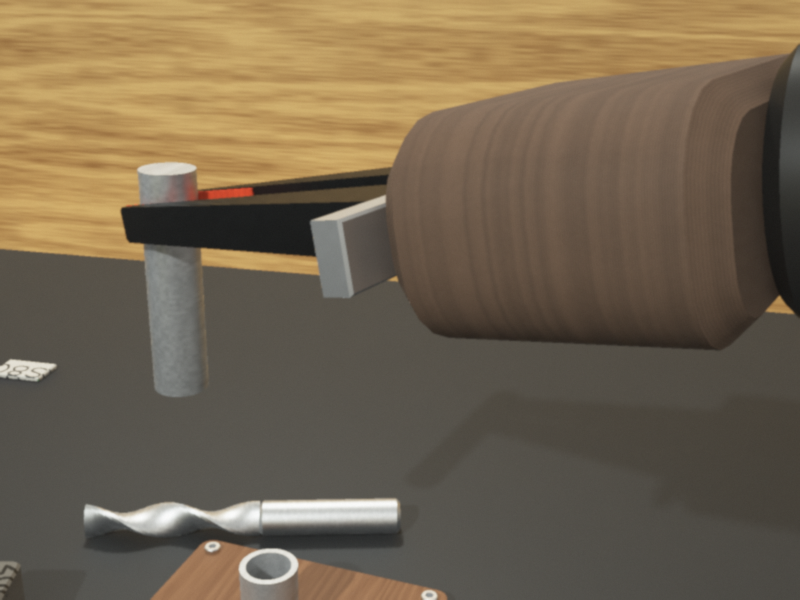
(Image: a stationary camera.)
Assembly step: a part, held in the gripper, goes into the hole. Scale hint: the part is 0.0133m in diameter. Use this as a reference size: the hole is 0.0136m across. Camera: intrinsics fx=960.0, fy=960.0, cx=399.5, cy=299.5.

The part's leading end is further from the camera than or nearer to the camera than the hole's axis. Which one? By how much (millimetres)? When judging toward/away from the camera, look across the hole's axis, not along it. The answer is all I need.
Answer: 16.9 mm nearer

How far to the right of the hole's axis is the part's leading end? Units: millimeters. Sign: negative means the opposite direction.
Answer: -20.7
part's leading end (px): [181, 385]
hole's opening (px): [268, 565]
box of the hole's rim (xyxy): [245, 552, 291, 580]
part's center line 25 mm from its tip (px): [175, 291]
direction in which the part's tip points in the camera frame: [-0.02, 0.94, 0.35]
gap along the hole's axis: 68.5 mm
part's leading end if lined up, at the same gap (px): [260, 353]
